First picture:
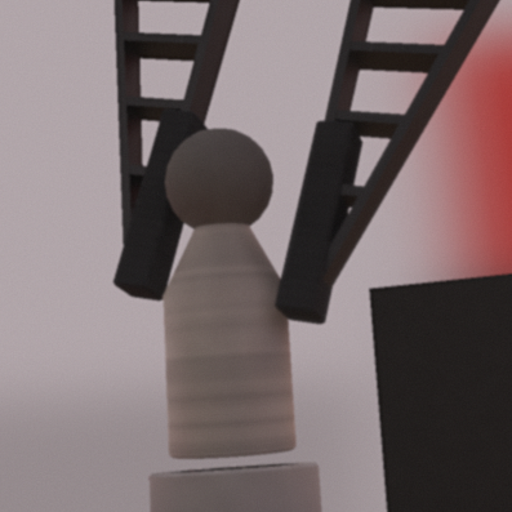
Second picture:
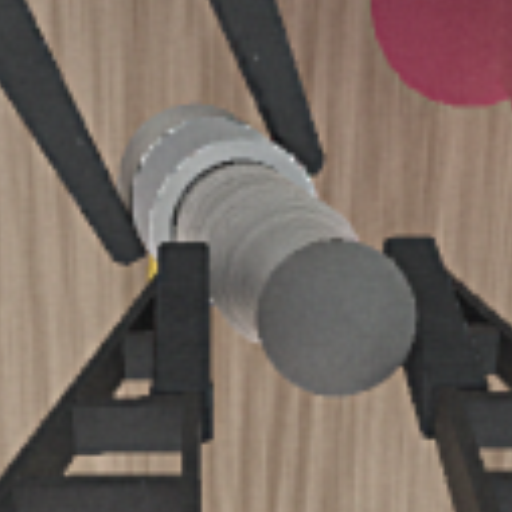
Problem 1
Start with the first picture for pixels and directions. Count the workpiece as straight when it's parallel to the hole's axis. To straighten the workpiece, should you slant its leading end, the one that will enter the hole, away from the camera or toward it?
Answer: toward
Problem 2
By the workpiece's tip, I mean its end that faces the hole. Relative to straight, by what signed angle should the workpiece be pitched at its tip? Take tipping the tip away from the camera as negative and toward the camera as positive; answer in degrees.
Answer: +3.0°
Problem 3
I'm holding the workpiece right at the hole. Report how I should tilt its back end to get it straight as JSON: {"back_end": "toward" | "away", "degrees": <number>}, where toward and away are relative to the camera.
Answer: {"back_end": "away", "degrees": 3.0}
